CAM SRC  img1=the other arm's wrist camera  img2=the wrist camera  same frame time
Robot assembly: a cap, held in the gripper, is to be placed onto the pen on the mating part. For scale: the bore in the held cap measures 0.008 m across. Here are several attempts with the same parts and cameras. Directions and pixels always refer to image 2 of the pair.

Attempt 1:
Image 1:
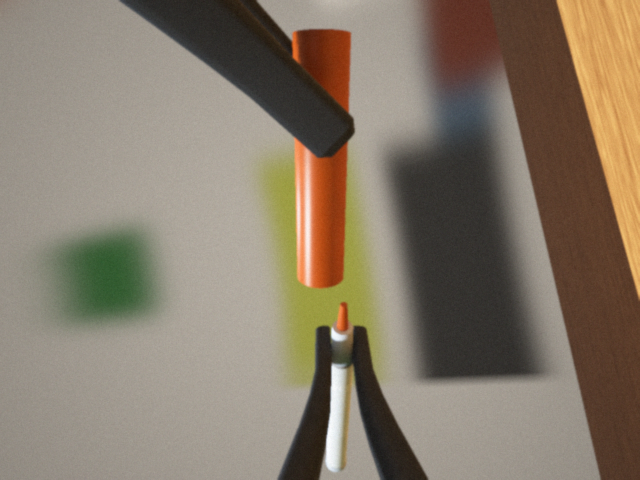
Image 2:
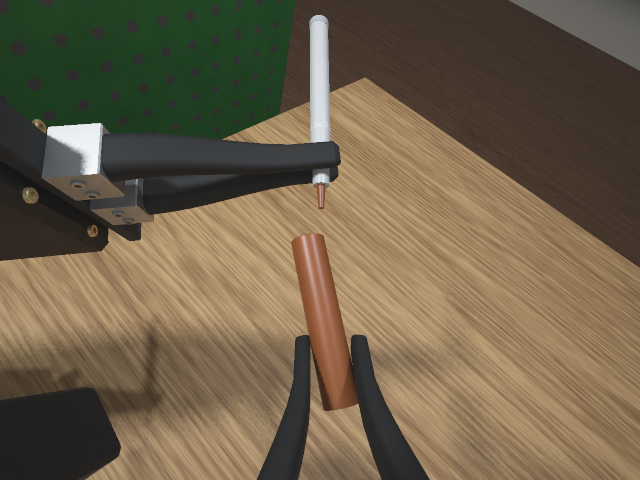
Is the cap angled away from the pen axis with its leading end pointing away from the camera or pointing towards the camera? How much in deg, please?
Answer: 0 degrees

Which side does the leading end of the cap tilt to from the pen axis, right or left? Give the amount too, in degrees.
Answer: Left, 11 degrees

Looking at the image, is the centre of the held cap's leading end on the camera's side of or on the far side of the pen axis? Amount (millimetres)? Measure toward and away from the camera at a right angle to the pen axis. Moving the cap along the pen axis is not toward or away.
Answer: Camera's side, 7 mm

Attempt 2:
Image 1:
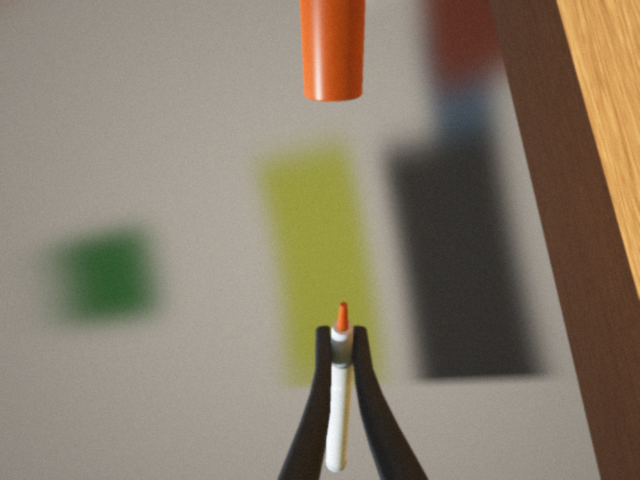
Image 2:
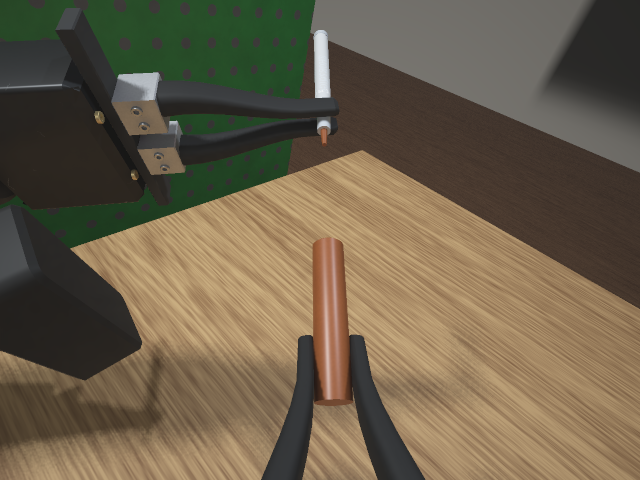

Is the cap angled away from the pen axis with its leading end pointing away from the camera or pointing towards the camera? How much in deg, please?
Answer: Away, 1 degree

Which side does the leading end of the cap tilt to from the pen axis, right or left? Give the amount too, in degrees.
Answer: 0 degrees

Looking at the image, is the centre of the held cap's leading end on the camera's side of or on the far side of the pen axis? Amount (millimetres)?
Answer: Camera's side, 4 mm

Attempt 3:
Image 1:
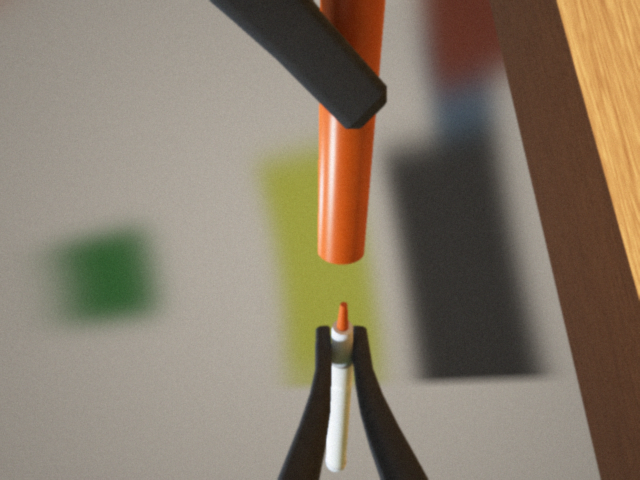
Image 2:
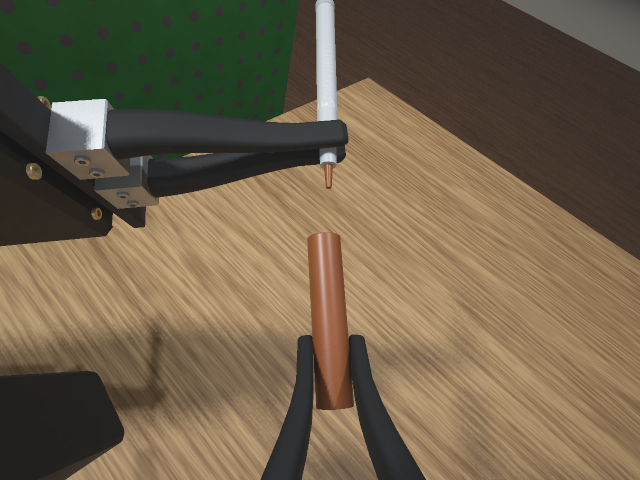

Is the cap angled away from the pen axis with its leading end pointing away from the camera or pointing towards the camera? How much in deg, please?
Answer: Towards, 1 degree

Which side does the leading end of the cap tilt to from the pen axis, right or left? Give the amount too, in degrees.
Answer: Left, 3 degrees

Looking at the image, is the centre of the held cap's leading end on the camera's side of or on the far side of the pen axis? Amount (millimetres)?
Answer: Camera's side, 2 mm

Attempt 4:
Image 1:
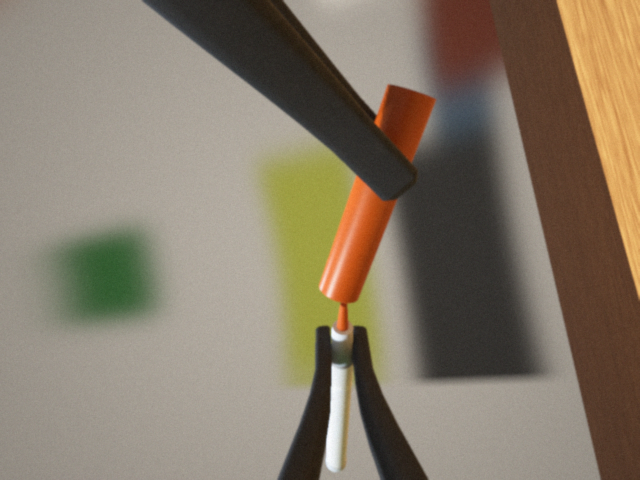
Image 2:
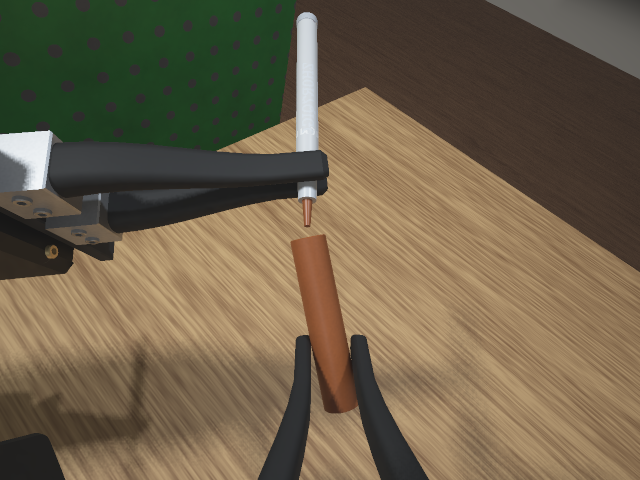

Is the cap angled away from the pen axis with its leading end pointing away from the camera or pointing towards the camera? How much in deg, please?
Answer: Towards, 17 degrees

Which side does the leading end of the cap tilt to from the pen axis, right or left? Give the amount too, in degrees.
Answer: Left, 11 degrees

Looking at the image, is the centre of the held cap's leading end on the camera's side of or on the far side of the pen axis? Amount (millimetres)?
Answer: Camera's side, 2 mm

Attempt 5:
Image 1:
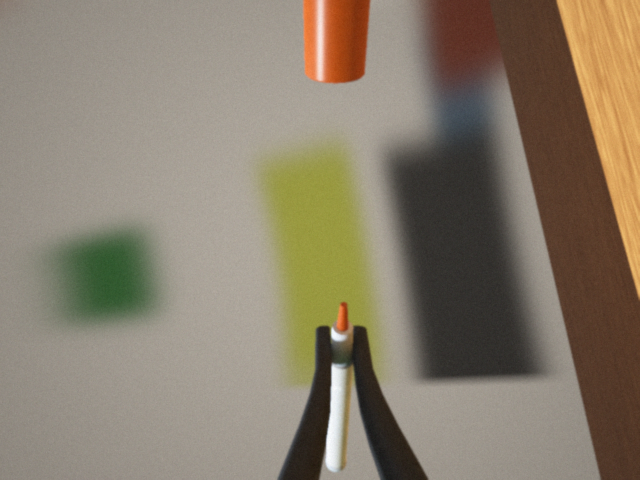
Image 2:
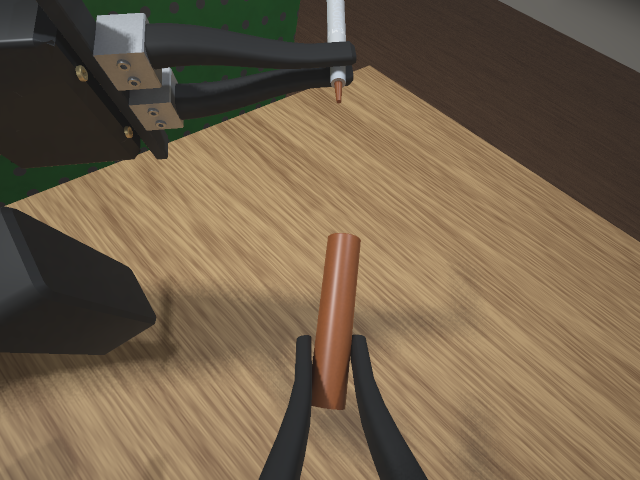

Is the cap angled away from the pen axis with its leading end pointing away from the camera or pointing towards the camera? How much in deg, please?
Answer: Away, 1 degree

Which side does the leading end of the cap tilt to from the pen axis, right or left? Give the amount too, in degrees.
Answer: Right, 8 degrees

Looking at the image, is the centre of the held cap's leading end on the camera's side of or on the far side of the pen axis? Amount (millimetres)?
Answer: Camera's side, 4 mm

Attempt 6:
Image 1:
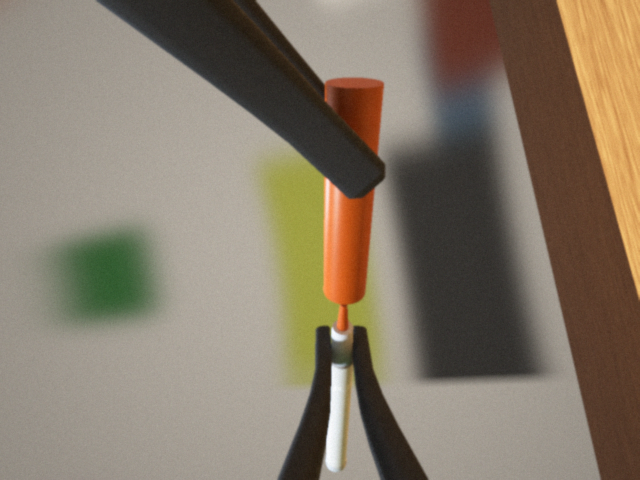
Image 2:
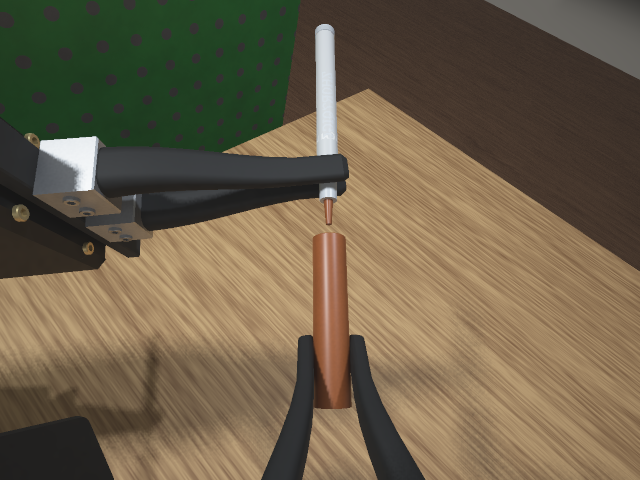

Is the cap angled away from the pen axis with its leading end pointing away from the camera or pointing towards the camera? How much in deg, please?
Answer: 0 degrees

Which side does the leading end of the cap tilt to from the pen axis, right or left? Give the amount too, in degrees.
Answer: 0 degrees

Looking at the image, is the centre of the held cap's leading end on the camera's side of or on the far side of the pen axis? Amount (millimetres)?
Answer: 0 mm
